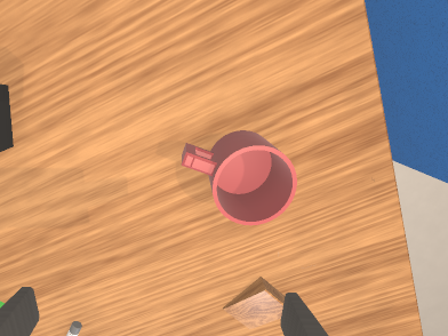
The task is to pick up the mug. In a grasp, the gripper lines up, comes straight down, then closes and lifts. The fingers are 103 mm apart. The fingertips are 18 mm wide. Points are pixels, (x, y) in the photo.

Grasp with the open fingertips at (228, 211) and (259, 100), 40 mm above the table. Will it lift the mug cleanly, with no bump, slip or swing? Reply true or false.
true
